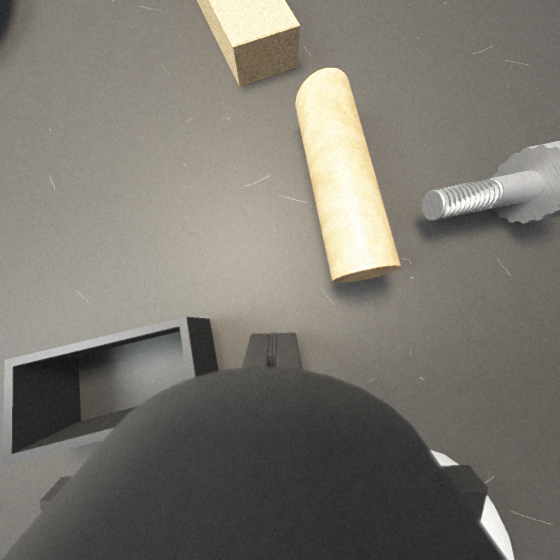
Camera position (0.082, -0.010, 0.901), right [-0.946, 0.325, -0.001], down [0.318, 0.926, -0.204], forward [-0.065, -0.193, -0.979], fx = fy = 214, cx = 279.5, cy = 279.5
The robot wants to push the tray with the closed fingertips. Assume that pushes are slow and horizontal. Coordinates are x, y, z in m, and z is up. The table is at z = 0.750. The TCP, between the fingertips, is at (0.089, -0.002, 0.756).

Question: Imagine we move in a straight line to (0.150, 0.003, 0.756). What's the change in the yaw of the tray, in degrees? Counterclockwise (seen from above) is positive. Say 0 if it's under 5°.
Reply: -19

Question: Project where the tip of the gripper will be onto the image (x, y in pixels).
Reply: (185, 381)

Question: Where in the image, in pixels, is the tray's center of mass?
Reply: (131, 375)

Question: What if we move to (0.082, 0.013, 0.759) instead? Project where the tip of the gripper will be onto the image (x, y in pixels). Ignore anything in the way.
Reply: (292, 360)

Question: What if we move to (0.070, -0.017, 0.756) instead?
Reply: (293, 309)
